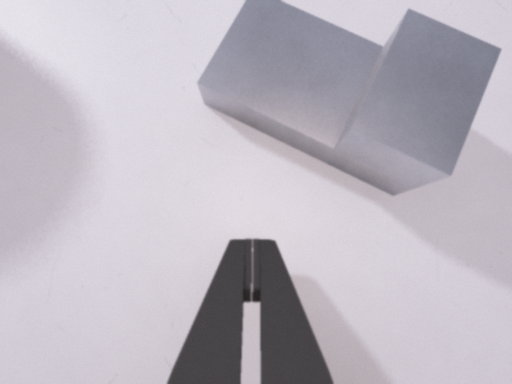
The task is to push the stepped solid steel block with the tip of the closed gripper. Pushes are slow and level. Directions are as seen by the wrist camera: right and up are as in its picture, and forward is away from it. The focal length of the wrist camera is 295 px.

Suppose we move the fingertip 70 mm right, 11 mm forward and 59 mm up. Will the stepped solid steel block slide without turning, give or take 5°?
No

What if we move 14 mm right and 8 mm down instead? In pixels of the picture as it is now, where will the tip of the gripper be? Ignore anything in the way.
[291, 266]

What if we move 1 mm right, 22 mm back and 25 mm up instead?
[255, 172]

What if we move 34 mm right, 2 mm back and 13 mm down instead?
[347, 283]
